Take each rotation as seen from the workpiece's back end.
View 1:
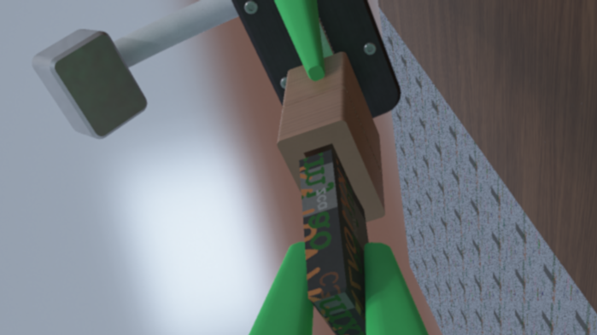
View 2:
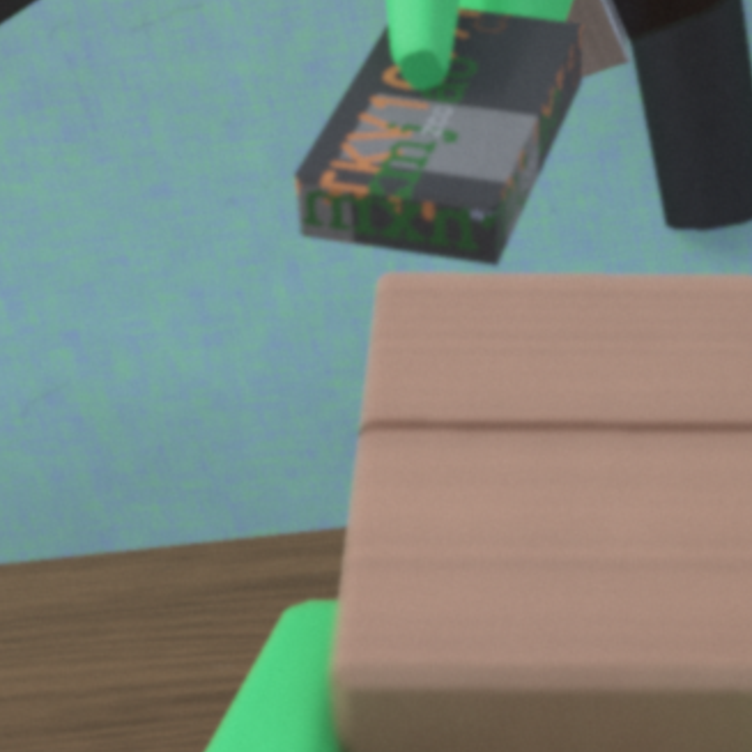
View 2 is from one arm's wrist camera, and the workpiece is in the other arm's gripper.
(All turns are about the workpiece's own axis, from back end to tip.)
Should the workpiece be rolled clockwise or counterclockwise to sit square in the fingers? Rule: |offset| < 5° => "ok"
clockwise

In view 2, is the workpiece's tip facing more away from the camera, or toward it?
toward
